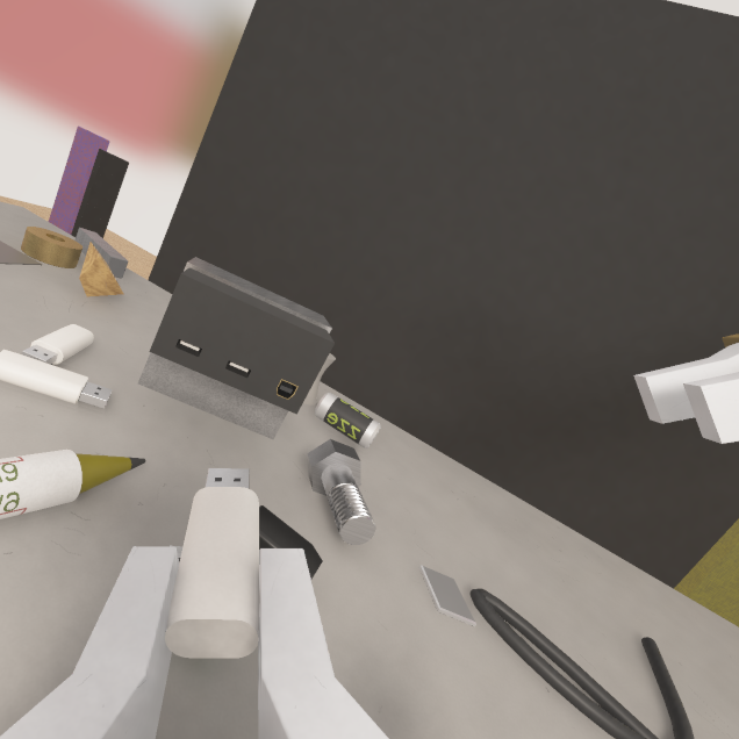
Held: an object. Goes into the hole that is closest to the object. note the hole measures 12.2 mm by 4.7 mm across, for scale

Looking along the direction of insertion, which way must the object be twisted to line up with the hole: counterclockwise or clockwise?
clockwise

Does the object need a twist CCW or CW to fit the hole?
It needs a 23° twist CW.

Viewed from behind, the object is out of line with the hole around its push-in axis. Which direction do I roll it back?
Clockwise

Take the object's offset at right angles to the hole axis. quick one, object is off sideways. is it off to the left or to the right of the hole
to the right

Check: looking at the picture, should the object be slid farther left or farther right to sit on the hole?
Farther left
